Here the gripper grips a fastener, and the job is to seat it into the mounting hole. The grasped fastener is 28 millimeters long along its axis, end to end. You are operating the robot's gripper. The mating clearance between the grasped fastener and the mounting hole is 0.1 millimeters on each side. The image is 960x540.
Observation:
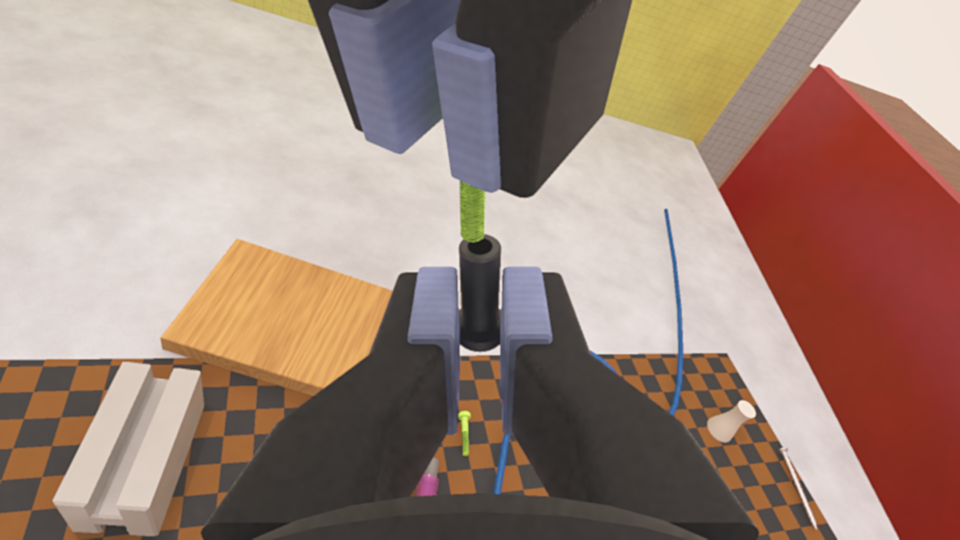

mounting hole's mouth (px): (479, 246)
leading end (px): (472, 234)
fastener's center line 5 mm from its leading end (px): (472, 209)
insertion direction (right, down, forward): [0.00, 0.70, 0.71]
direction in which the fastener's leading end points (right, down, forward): [-0.01, 0.71, 0.71]
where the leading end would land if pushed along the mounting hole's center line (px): (472, 246)

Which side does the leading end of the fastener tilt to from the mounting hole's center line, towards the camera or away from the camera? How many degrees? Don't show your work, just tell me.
0°

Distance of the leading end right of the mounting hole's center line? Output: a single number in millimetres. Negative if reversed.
-1.2

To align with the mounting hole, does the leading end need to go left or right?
right

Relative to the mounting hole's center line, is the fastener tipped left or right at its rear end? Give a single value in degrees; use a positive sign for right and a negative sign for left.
1
